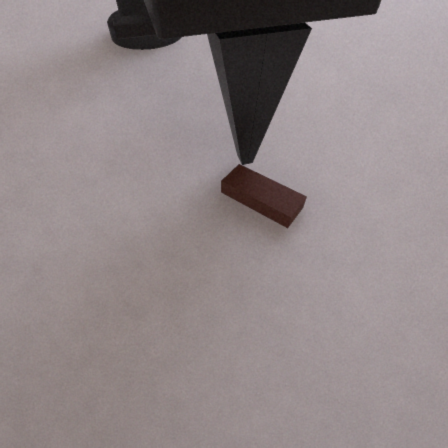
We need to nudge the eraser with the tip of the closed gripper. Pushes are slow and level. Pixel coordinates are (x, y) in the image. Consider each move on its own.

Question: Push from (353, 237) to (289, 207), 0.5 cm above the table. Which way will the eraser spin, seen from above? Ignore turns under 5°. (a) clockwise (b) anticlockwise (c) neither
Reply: c

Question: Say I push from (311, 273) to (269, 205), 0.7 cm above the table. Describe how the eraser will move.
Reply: It slides, and turns counterclockwise by about 20° (seen from above).

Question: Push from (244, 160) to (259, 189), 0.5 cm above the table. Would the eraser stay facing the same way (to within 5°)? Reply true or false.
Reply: false

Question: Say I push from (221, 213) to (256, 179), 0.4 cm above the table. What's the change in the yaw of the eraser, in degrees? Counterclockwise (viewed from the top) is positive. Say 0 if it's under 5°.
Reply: -50

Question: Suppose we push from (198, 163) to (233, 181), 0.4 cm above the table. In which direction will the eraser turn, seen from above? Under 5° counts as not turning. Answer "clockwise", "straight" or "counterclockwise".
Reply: straight

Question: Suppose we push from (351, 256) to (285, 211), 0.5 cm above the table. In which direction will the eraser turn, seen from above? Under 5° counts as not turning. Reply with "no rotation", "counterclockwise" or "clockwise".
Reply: no rotation
